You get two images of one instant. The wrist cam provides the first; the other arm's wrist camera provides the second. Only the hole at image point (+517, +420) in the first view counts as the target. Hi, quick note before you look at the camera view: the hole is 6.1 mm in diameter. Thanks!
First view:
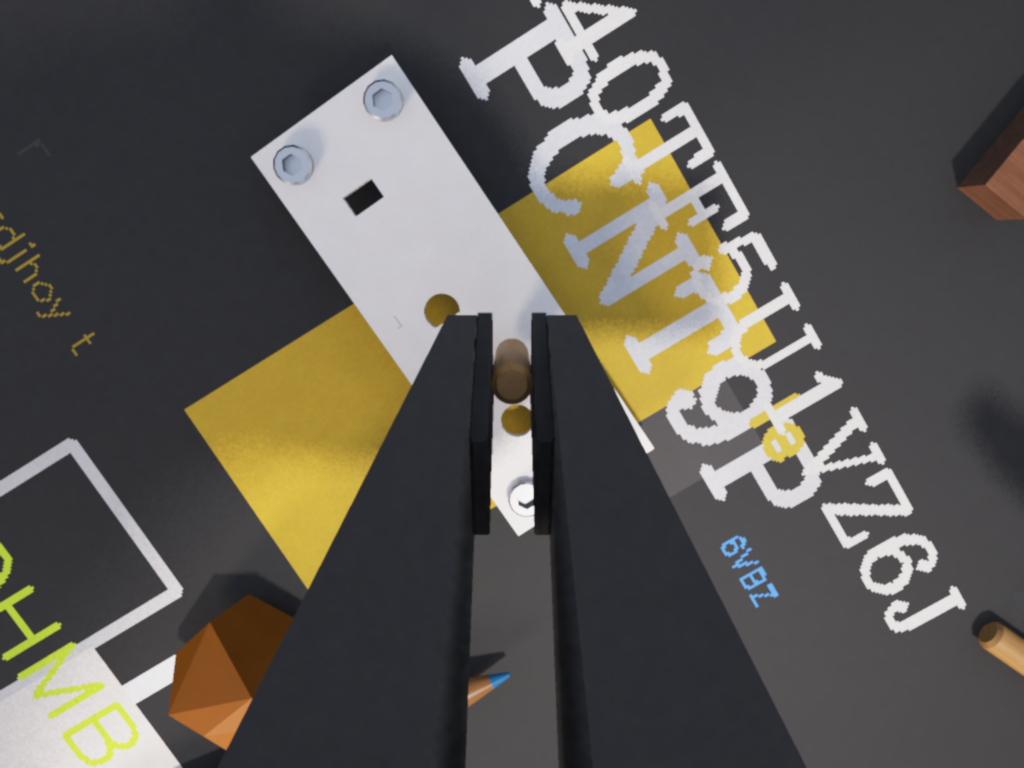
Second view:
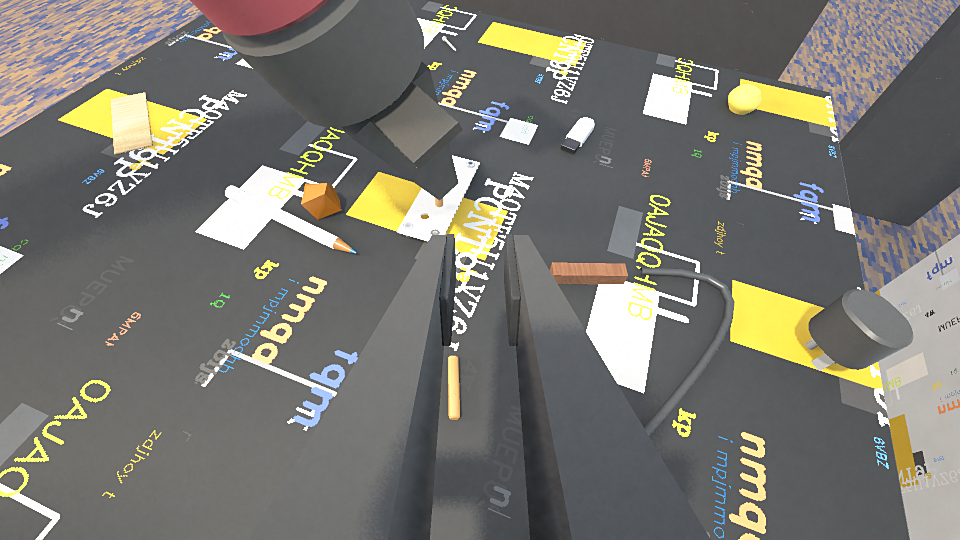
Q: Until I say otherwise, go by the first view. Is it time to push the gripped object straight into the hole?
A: No. Move the gripped object 1.0 mm right and 12.7 mm down in the image. Then slide it straight in.
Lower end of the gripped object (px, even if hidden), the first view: (511, 354)
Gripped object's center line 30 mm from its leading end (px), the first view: (511, 380)
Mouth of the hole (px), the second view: (424, 216)
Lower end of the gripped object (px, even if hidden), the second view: (439, 205)
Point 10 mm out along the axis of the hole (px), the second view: (424, 205)
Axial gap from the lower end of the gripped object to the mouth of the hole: 2.3 mm
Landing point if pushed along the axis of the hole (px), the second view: (439, 207)
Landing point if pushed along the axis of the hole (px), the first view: (512, 352)
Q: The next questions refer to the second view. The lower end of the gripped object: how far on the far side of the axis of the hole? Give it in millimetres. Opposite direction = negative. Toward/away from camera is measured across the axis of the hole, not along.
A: 7.5
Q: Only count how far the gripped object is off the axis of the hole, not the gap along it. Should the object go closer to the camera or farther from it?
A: Closer
